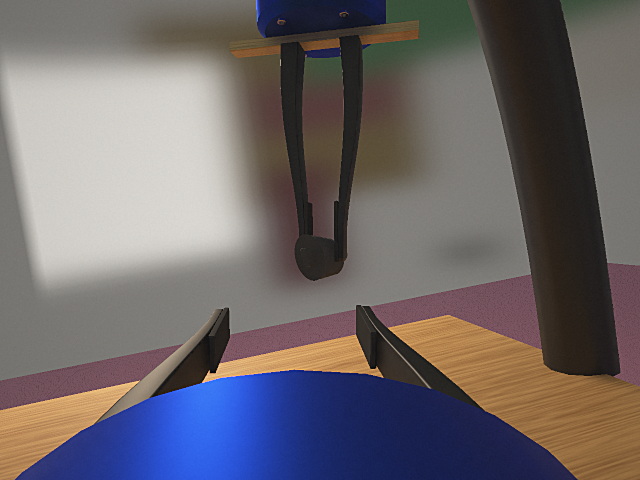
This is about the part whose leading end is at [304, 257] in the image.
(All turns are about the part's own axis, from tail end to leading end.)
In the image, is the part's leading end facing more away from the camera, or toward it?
toward
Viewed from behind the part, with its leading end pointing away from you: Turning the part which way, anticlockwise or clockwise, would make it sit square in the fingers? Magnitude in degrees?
16.6° anticlockwise
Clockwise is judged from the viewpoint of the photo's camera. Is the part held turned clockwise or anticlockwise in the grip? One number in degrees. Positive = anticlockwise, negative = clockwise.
+16.6
